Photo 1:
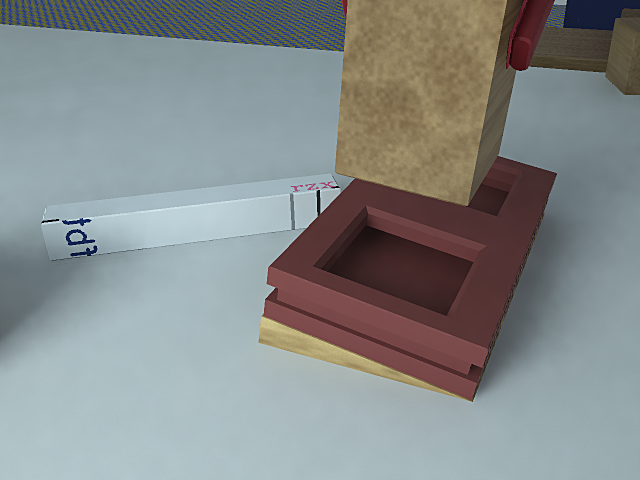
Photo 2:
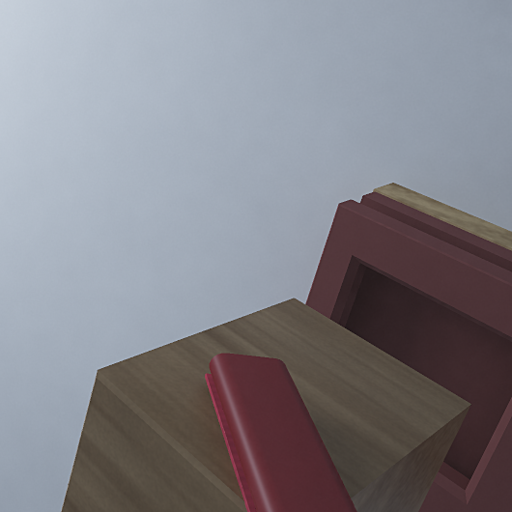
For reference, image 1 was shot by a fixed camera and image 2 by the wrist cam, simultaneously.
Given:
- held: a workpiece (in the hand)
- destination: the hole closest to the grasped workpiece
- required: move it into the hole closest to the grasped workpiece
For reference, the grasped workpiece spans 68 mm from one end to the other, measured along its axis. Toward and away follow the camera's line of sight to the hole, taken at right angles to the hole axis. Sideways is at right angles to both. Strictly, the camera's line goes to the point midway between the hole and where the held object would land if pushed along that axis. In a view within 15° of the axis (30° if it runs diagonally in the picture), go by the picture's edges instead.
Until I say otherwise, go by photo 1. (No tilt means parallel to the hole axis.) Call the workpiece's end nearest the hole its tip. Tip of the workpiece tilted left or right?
Right

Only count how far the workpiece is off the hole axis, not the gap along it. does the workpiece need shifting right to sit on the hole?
yes

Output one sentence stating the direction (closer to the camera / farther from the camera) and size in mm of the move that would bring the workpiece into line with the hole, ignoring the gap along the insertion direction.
Move it 1.3 mm closer to the camera.

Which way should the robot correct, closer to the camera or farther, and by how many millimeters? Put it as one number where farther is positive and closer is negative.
-1.3 mm

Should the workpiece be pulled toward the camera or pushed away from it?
pulled
